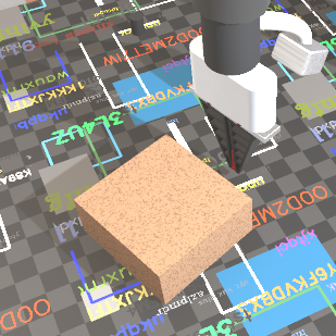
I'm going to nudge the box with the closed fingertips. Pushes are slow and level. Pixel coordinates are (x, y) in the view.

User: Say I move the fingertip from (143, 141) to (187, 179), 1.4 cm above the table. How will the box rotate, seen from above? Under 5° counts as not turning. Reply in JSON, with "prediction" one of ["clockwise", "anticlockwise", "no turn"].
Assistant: {"prediction": "clockwise"}
